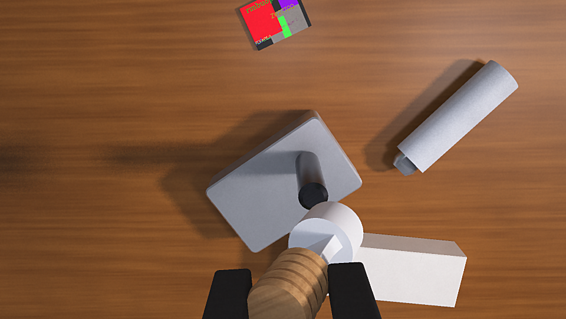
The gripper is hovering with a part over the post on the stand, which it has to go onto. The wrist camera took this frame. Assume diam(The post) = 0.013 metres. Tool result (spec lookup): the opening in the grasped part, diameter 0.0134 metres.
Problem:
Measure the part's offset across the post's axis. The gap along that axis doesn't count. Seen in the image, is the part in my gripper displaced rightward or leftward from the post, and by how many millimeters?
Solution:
Rightward, 5.0 mm
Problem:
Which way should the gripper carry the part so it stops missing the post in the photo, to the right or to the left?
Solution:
It should carry it to the left.
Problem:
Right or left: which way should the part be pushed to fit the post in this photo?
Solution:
It should be pushed to the left.
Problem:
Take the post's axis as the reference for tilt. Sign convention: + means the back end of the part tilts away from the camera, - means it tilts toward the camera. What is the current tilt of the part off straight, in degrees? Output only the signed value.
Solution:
-6.0
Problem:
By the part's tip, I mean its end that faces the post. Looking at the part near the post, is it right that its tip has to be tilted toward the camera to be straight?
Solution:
Yes
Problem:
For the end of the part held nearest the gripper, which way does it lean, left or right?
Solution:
left
